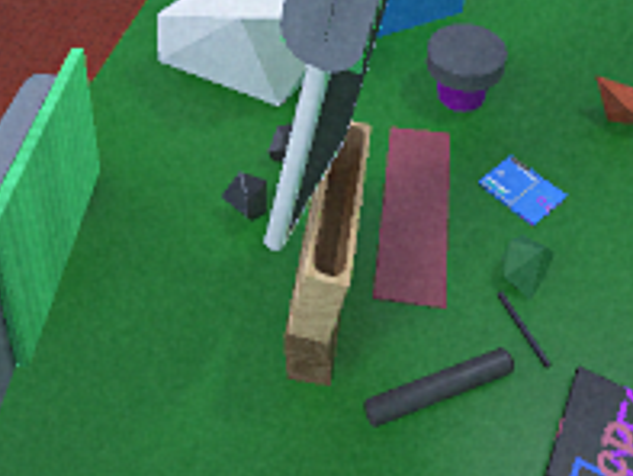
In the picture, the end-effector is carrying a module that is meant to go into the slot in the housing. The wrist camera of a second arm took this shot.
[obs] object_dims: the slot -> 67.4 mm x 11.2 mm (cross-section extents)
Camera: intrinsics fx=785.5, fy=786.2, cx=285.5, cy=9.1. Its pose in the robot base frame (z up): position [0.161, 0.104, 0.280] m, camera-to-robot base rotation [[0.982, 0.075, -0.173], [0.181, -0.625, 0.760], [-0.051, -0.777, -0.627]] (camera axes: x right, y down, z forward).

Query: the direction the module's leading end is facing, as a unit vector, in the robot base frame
[-0.21, -0.07, -0.98]

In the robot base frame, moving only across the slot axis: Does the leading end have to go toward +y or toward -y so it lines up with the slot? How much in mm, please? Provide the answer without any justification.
+y, 3 mm

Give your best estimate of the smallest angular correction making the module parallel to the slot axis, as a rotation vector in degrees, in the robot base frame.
[4, -1, -1]

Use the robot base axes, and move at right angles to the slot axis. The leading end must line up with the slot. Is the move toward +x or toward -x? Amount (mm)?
+x, 12 mm

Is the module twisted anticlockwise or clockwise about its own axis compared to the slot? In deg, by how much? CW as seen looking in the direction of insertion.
Clockwise, 15°

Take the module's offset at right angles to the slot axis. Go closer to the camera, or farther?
Farther.

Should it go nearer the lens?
No

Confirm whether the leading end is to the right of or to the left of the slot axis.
Left

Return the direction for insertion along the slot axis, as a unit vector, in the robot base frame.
[-0.19, 0.00, -0.98]

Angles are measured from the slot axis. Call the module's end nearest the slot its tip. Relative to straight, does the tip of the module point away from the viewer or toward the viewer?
toward

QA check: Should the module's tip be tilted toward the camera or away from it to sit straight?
The tip should be tilted 4° away from the camera.

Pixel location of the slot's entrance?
(340, 192)

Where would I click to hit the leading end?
(308, 187)

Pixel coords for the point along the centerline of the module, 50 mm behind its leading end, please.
(336, 86)

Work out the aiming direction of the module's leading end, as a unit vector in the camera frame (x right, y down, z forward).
[-0.16, 0.78, 0.60]

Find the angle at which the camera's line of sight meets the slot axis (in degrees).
38°

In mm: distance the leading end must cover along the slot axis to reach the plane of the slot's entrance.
2 mm

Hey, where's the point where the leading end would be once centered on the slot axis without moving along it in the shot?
(341, 189)
